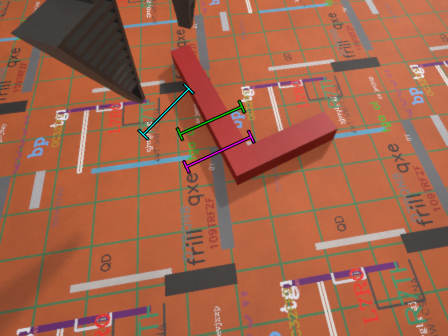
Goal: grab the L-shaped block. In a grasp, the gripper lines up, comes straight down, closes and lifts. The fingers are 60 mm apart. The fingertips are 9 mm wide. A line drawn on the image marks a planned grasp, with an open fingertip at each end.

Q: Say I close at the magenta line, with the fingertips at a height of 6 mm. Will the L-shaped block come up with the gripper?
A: Yes
